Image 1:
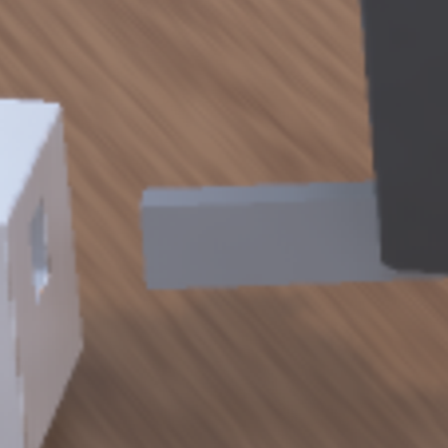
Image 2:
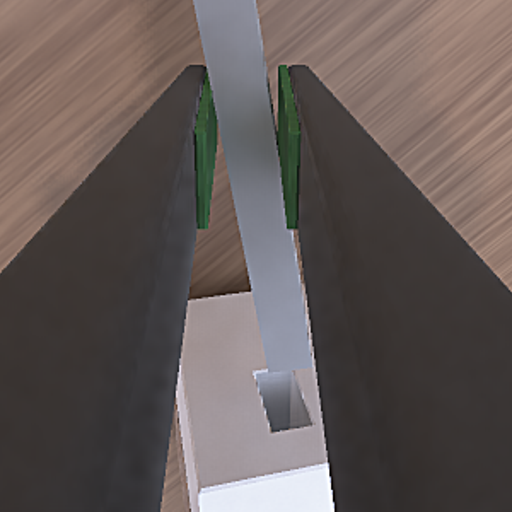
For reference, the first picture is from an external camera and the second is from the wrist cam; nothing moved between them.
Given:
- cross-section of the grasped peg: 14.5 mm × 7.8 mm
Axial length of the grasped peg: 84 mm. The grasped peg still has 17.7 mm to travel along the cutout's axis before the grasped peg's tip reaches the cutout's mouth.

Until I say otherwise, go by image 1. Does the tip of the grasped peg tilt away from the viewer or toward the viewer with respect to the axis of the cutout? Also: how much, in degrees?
7° toward

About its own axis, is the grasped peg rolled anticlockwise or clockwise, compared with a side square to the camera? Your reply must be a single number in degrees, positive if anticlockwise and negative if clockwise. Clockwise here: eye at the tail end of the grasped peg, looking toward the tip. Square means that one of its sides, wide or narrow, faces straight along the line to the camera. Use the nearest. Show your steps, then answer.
Across its tip, its midline runs from [141, 198] to [148, 280]
Square to the camera, that would run from [143, 195] to [146, 284]
So it's rolled about 22° anticlockwise
Final answer: 22

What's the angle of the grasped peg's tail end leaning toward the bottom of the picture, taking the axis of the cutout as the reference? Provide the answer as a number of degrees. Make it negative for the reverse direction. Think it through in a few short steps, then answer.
Tip at [145, 239]
30 mm back along its center line: [330, 232]
If it were straight, that would be at [327, 253]
The difference has a component of 21.4 px toward the top of the picture
At about 6.15 px/mm, that's 21.4 / 6.15 = 3.5 mm
Its tail end leans asin(3.5 / 30) = 7° that way, so its tip points toward the bottom of the picture
Final answer: -7

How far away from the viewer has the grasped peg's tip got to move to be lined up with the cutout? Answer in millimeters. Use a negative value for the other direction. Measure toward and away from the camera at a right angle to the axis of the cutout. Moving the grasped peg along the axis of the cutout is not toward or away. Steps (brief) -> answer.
Image 1: tip at [145, 239], cutout at [39, 249]
Image 2: tip at [287, 338], cutout at [282, 396]
Let g be the gap along the axis, d the offset away from image 1's camera, and s the offset downward in image 1
s ≈ -3.0 mm
In image 1 it looks 16.6 mm out along the axis: 0.97 g + 0.25 d = 16.6
In image 2 it looks 0.7 mm across the axis (right is positive): -0.94 d + 0.33 s = 0.7
Solving: g = 17.6 mm, d = -1.8 mm
Final answer: 1.8

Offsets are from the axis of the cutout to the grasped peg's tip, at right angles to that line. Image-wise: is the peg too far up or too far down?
Too far up

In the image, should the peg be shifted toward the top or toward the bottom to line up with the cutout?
Toward the bottom

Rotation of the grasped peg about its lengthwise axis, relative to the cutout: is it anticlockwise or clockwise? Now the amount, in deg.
12° clockwise

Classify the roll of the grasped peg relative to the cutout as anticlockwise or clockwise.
Clockwise

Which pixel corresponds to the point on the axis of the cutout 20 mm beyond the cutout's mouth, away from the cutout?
[160, 259]

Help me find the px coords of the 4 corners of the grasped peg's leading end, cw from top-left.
[143, 189], [150, 271], [146, 289], [139, 207]

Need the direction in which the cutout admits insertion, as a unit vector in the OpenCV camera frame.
[-1.00, -0.08, 0.06]

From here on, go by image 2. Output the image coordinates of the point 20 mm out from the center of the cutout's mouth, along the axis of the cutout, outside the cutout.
[284, 315]

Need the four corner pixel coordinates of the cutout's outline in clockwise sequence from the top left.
[254, 372], [291, 366], [312, 423], [272, 431]

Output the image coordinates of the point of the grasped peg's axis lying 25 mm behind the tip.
[268, 227]

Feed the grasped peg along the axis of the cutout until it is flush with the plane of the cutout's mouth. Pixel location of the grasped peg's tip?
[285, 411]

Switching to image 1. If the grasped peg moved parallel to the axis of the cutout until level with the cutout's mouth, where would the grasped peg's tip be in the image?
[38, 231]

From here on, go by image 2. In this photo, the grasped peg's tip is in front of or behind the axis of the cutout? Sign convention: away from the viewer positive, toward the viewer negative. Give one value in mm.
-3.4

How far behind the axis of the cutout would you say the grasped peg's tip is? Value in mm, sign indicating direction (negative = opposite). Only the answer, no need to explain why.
-3.4
